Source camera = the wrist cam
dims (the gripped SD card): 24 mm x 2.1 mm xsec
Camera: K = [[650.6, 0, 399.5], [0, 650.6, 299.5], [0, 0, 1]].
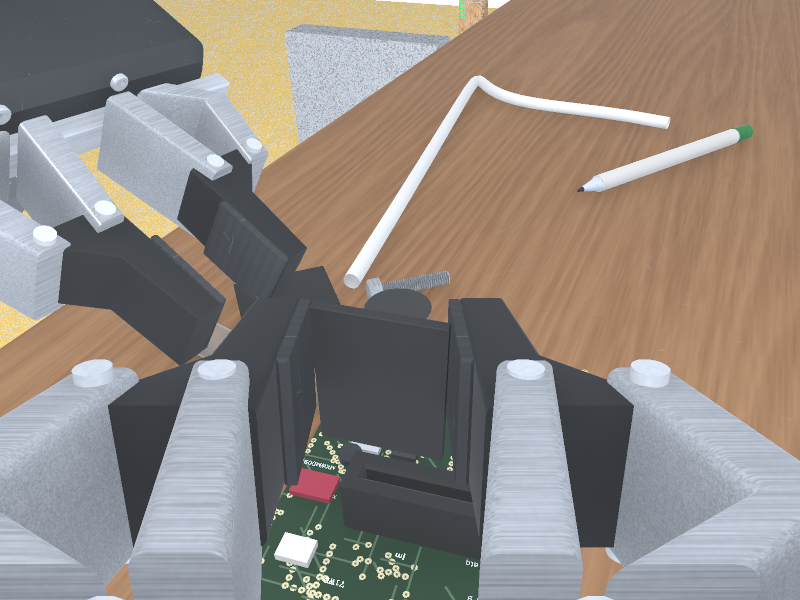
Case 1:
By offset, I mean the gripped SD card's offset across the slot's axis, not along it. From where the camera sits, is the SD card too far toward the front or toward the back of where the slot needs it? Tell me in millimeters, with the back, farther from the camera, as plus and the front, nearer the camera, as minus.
+0.6 mm
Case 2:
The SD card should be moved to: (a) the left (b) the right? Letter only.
b
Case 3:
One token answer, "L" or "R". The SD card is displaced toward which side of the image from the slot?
L
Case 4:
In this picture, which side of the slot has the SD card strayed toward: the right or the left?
It has strayed toward the left.
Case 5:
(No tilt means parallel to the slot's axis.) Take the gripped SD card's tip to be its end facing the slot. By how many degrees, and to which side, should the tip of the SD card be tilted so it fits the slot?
2° to the right
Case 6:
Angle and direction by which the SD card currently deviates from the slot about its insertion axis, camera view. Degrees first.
2° counterclockwise
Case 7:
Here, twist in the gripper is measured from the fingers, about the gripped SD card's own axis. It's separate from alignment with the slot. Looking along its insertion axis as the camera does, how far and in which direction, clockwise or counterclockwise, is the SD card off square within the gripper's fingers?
It's 15° clockwise off square in the fingers.
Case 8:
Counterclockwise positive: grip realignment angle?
+15°
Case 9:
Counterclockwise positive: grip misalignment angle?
-15°
